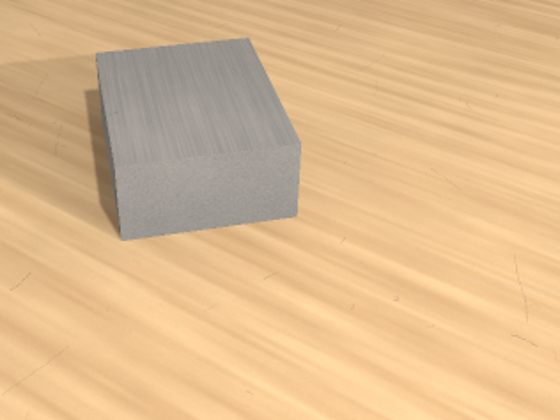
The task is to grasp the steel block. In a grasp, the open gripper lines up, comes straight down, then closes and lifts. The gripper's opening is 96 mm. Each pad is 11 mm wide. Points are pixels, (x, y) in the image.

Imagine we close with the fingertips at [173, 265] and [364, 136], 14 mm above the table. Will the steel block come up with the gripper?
No
